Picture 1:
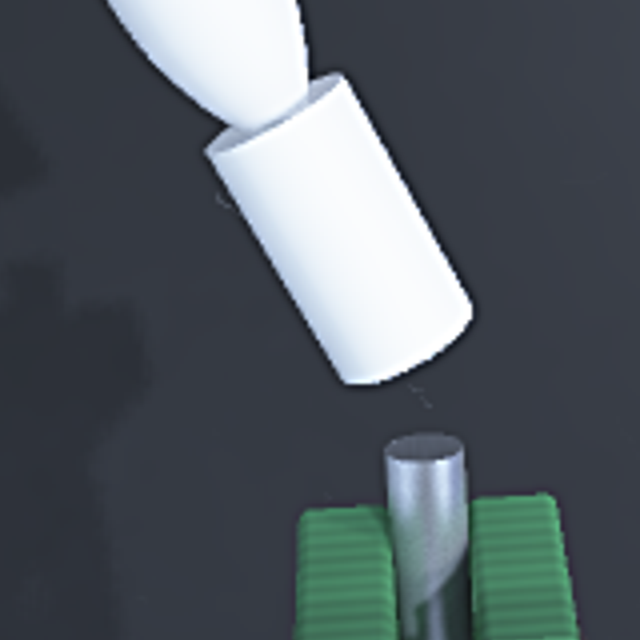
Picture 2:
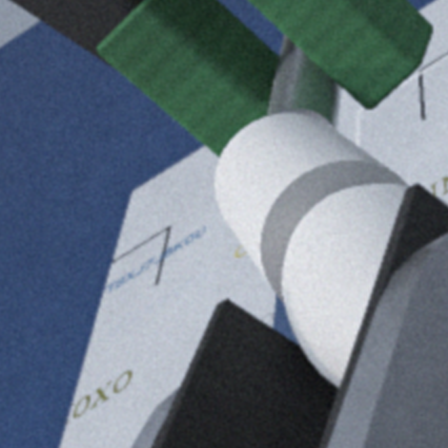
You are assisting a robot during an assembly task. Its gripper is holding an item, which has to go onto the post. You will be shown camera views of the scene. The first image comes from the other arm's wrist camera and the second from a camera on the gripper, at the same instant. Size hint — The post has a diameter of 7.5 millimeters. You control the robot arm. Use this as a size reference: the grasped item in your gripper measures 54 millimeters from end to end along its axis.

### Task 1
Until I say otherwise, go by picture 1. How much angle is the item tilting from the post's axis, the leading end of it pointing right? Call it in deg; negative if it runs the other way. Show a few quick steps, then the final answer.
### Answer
Leading end at (408, 344)
30 mm back along its center line: (240, 53)
If it were straight, that would be at (385, 12)
The difference has a component of 148.2 px left
At about 11.71 px/mm, that's 148.2 / 11.71 = 12.7 mm
Its tail end leans asin(12.7 / 30) = 25° that way, so its leading end points right
Answer: 25
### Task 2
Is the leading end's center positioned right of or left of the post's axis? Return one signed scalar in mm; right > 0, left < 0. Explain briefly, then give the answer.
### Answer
Leading end at (408, 344), post at (423, 447)
Gap along the axis ≈ 10.6 mm
Pushed straight on, it lands at (415, 452)
Its miss has a component of 8.7 px left
Scale that way ≈ 10.66 px/mm
Offset = 8.7 / 10.66 = 0.8 mm
Answer: -0.8
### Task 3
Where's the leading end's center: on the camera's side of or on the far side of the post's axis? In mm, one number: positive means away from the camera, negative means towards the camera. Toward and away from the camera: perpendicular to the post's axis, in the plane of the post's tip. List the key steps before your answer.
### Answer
Picture 1: leading end at (408, 344), post at (423, 447)
Picture 2: leading end at (287, 181), post at (299, 139)
Let g be the gap along the axis, d the offset away from picture 1's camera, and s the offset to the right in picture 1
s ≈ -0.8 mm
In picture 1 it looks 9.5 mm out along the axis: 0.93 g + 0.36 d = 9.5
In picture 2 it looks -0.5 mm across the axis (right is positive): 0.84 d - 0.55 s = -0.5
Solving: g = 10.6 mm, d = -1.1 mm
Answer: -1.1
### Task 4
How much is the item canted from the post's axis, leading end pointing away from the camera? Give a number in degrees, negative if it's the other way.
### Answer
1
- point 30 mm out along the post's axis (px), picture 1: (403, 132)
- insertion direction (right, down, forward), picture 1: [0.04, 0.93, 0.38]
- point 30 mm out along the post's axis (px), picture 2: (271, 313)
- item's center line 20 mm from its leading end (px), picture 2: (335, 230)
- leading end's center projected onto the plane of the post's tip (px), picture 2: (296, 128)
